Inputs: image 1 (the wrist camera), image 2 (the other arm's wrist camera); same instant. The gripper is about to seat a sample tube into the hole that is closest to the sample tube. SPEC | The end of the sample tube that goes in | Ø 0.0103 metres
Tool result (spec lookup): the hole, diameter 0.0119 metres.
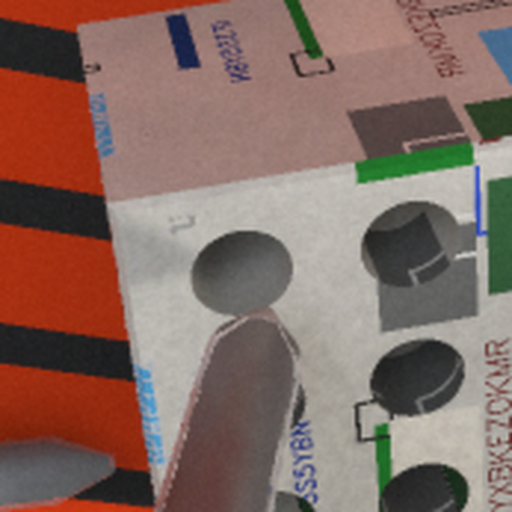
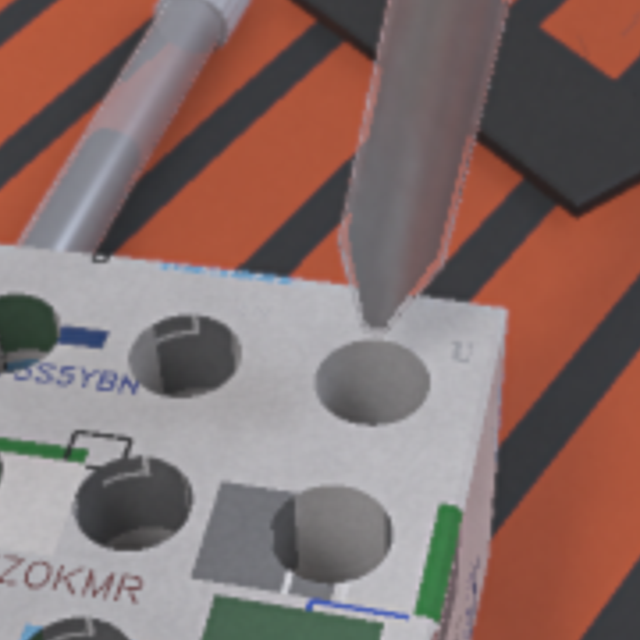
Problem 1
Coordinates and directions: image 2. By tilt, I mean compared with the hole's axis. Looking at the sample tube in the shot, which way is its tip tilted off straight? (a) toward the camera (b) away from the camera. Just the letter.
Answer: a
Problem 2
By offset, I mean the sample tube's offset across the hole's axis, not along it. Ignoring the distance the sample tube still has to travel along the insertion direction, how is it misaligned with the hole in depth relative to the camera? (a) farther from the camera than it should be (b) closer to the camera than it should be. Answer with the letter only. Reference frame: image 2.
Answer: b
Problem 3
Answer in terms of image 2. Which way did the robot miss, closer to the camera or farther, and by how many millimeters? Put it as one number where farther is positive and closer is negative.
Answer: -1.1 mm
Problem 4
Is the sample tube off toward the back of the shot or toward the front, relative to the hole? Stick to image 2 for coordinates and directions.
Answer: Toward the front
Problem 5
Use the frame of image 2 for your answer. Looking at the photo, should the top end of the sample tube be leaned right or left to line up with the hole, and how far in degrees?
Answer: Left, 12°
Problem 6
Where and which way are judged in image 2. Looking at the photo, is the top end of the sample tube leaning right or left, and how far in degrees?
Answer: Right, 12°
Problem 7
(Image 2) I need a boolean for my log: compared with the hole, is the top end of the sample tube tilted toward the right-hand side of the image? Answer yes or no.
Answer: yes
